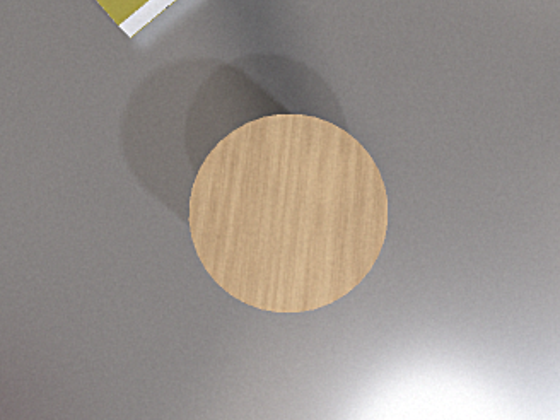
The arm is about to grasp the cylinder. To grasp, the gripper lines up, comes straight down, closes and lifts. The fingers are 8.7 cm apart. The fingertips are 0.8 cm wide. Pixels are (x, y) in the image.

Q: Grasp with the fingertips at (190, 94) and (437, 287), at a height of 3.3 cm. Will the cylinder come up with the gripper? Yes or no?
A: Yes
